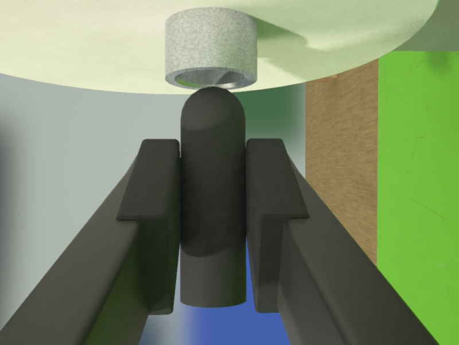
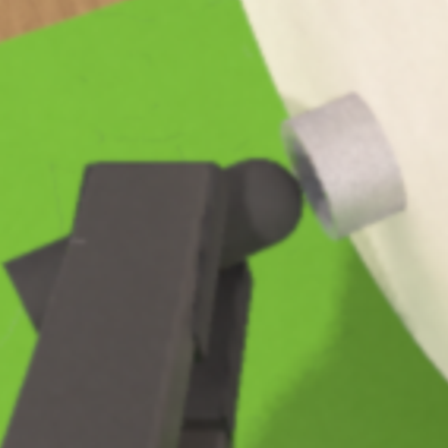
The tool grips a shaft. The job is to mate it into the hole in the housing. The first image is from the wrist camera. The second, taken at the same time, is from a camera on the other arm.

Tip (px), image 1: (213, 87)
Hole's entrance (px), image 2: (309, 181)
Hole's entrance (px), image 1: (211, 79)
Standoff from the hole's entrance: 2 mm
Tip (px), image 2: (298, 185)
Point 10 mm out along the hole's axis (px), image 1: (211, 115)
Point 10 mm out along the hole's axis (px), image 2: (264, 201)
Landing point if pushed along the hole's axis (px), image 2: (308, 181)
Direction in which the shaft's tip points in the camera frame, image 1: [0.00, -1.00, 0.05]
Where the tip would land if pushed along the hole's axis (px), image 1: (213, 80)
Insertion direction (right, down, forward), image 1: [0.00, -1.00, 0.05]
